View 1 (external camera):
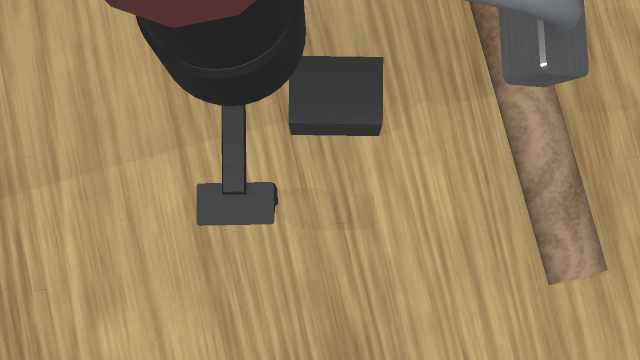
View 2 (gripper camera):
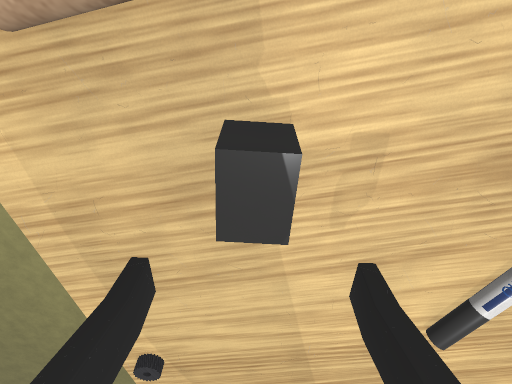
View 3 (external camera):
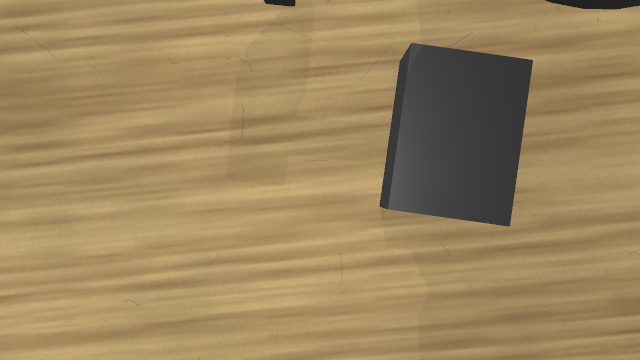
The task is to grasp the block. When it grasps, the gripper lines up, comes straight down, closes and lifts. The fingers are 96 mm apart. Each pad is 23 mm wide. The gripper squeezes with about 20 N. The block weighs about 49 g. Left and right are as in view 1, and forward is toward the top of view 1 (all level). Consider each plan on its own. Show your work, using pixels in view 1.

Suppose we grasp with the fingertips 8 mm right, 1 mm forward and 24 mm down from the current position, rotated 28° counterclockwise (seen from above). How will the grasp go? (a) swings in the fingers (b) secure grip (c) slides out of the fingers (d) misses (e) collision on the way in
Open fingertips: (227, 15) and (317, 179)
Their height above the table: 16 mm
Way in: clear.
The fingers overlap it by 20 mm from their tips.
They meet a corner or a slope.
That's too steep for friction to hold.
Answer: c

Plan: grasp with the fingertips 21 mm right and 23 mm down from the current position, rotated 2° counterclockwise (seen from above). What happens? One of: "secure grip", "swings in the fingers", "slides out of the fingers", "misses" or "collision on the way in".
Open fingertips: (292, 5) and (301, 193)
Their height above the table: 17 mm
Way in: clear.
The fingers overlap it by 18 mm from their tips.
Width at the pads: 33 mm
Once gripped, the pads press on it head-on.
Weight: about 49 g
Center of mass: (335, 97), 18 mm horizontally from the middle of where it's gripped
The pads can hold that.
Answer: secure grip
